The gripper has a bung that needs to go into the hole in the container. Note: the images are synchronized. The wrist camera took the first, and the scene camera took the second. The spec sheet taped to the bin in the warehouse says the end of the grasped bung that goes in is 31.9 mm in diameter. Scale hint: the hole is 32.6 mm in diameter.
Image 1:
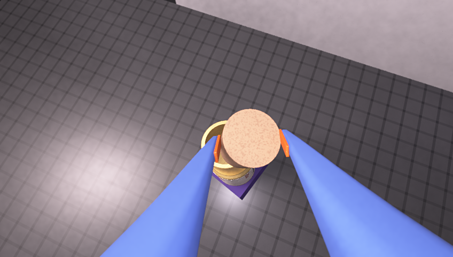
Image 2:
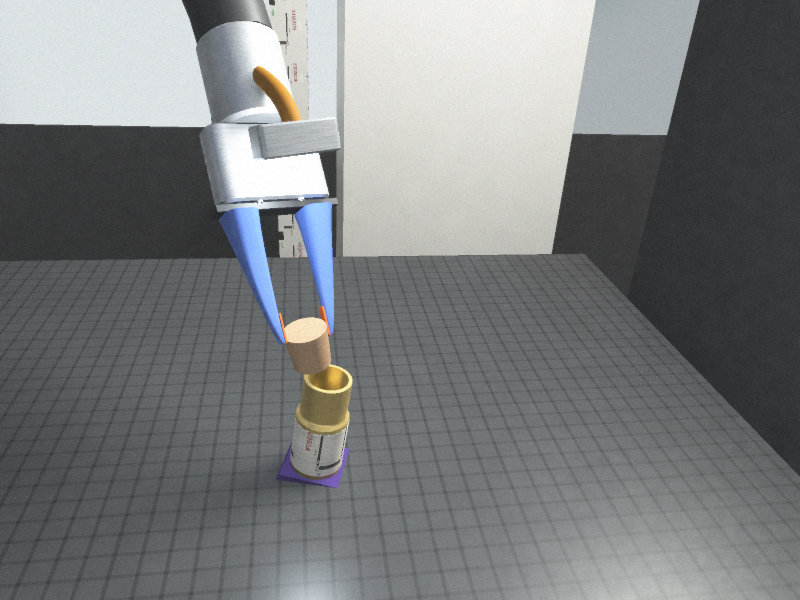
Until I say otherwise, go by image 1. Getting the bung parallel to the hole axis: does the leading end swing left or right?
right
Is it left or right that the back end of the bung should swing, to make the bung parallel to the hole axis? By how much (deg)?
13.4 degrees left
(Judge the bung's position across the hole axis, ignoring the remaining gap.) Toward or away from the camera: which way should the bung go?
Away from the camera
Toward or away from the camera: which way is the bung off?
Toward the camera
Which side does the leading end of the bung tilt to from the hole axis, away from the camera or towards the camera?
away
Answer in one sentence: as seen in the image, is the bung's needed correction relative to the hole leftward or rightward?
Its needed correction is leftward.
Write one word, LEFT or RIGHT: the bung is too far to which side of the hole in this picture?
RIGHT
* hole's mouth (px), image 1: [225, 143]
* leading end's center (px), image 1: [240, 147]
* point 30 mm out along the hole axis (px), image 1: [219, 129]
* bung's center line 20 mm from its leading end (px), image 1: [247, 141]
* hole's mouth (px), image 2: [328, 378]
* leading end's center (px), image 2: [312, 362]
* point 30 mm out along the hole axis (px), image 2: [333, 346]
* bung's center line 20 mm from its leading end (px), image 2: [307, 342]
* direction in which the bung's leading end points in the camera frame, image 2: [0.12, 0.84, 0.53]
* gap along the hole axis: 1.2 cm
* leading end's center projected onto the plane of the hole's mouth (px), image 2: [310, 375]
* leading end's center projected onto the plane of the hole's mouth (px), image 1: [241, 151]
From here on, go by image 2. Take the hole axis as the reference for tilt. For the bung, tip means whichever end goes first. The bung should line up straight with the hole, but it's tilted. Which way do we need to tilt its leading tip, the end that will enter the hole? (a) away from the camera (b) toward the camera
b
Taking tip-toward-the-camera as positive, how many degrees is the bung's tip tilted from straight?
-2.7 degrees
